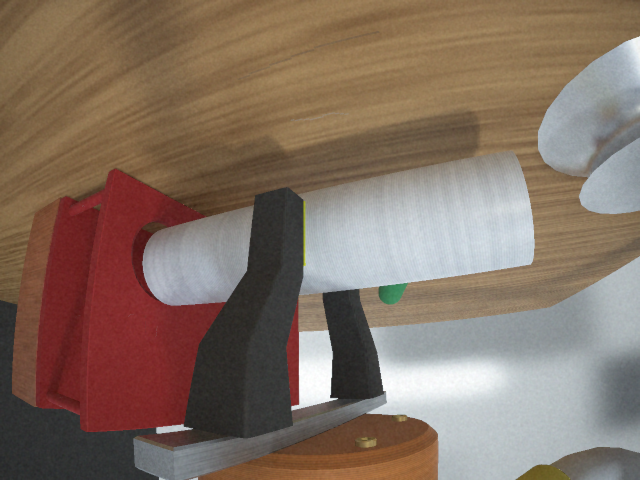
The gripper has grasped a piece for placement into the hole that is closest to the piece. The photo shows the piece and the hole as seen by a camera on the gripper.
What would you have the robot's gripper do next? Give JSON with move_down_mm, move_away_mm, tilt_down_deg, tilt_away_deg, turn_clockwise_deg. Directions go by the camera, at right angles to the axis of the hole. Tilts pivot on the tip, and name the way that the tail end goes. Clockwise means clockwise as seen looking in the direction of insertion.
{"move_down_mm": -3.8, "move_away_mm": -0.9, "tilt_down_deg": 0, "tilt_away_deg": 0, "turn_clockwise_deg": 0}
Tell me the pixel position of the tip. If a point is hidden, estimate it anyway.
(172, 266)
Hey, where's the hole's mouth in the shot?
(166, 258)
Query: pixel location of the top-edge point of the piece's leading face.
(166, 228)
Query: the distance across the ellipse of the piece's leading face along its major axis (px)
77
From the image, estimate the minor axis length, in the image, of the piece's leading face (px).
55
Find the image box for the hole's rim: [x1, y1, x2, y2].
[135, 219, 192, 297]
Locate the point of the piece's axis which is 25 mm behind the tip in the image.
(218, 259)
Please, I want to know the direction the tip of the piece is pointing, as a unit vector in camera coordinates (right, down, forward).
[-0.91, 0.16, 0.40]
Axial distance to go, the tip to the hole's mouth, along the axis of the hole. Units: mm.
2.2 mm
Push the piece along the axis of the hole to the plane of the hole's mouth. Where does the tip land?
(169, 267)
